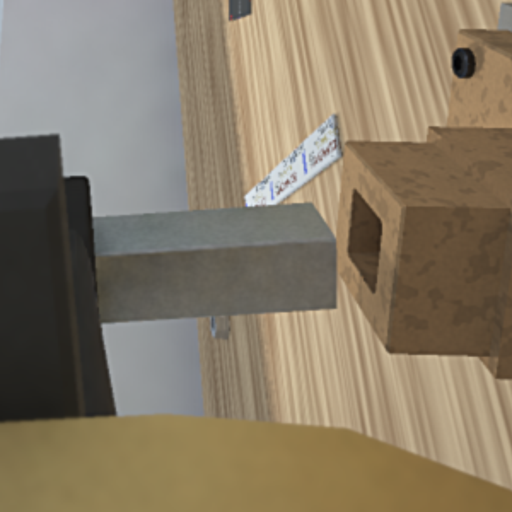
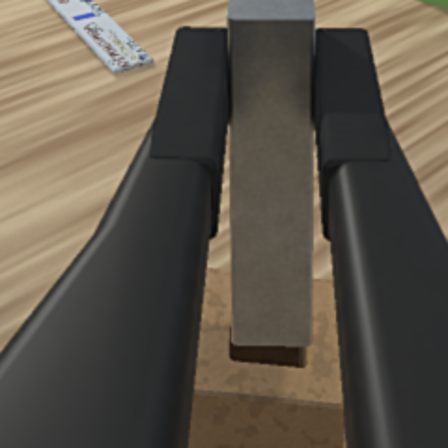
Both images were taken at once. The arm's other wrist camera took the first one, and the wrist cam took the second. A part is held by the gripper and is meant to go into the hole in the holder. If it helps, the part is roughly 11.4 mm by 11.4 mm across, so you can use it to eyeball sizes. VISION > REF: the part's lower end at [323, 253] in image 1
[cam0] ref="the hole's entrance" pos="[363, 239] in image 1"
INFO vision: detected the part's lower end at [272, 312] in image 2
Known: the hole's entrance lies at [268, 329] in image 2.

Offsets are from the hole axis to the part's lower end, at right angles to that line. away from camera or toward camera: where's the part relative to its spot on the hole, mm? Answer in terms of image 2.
toward camera, 4.2 mm
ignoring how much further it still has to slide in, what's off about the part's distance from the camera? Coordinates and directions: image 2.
it's too close
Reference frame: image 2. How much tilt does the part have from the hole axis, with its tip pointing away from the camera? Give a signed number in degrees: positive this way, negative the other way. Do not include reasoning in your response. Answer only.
1
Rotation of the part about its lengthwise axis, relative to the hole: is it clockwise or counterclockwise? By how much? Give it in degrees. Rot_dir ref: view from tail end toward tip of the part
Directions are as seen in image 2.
0°
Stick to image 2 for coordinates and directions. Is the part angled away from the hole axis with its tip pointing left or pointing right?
right
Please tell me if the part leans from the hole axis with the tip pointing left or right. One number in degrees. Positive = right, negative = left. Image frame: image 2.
6
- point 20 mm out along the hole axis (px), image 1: [232, 236]
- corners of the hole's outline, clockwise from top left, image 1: [353, 186], [382, 223], [374, 295], [346, 253]
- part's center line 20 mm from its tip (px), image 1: [188, 262]
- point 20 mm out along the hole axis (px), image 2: [281, 217]
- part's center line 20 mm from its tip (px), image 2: [271, 193]
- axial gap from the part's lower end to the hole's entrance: 7.4 mm
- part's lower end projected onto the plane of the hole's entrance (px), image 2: [267, 353]
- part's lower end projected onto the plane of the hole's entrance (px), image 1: [374, 254]
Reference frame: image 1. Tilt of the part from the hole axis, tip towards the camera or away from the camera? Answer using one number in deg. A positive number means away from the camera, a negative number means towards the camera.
-3
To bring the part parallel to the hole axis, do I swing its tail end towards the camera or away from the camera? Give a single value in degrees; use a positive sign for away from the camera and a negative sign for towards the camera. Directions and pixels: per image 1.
-3
